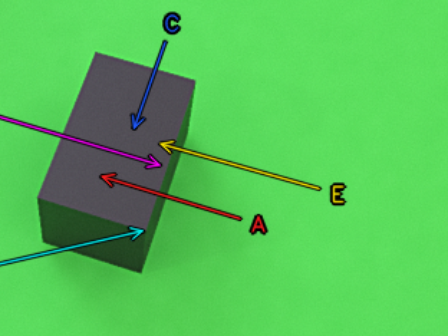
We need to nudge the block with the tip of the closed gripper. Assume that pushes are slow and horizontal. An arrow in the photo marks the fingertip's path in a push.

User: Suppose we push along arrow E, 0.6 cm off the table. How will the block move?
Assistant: It slides, and turns counterclockwise by about 25° (seen from above).

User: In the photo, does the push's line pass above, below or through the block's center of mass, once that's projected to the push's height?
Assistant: Above it

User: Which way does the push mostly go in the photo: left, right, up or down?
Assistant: left
